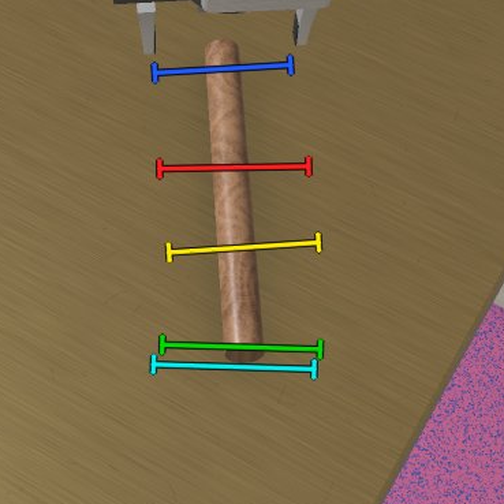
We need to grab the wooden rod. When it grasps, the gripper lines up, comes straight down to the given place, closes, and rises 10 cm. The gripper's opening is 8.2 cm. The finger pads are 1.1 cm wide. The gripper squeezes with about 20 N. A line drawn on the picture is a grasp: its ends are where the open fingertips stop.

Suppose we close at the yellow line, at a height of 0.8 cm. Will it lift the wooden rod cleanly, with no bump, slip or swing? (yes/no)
yes
